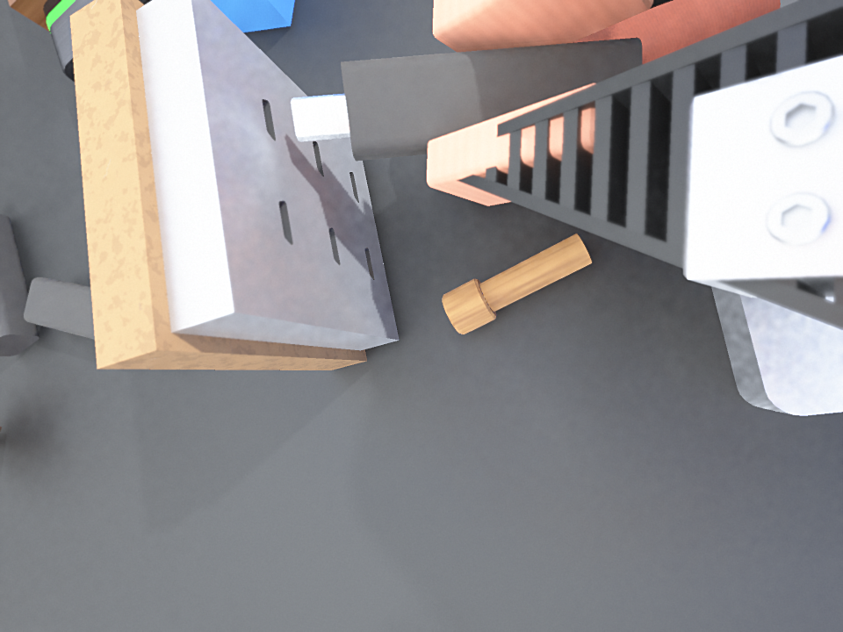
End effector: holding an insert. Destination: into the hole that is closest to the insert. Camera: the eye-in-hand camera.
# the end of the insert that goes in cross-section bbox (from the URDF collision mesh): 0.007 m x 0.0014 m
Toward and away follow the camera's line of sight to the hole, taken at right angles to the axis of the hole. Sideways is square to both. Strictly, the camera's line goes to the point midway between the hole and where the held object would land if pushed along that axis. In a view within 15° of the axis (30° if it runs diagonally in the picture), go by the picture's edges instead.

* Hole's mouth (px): (268, 118)
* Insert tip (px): (294, 119)
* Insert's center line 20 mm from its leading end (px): (411, 109)
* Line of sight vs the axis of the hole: 64°
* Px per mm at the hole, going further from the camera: 2.6
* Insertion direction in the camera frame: [-0.92, 0.26, 0.29]
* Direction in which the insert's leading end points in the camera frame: [-0.99, 0.12, -0.06]
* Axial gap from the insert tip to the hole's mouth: 4.2 mm
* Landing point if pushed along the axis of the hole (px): (274, 129)
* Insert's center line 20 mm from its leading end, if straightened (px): (400, 70)

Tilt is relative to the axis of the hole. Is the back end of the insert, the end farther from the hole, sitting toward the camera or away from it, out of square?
Away from it

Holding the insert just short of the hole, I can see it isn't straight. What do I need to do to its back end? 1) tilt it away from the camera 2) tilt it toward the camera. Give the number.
2

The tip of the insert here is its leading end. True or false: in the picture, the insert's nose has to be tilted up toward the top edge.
False

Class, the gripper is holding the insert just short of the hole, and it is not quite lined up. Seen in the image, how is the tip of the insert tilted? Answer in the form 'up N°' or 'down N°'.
up 18°

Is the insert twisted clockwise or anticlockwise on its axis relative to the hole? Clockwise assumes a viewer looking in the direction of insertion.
Anticlockwise
